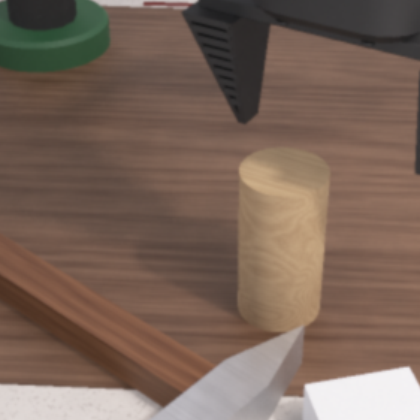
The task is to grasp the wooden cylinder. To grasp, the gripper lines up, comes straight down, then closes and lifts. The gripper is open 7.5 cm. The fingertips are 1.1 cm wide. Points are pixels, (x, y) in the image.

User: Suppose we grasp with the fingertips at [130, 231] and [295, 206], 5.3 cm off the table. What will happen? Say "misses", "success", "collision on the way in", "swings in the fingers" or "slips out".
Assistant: collision on the way in
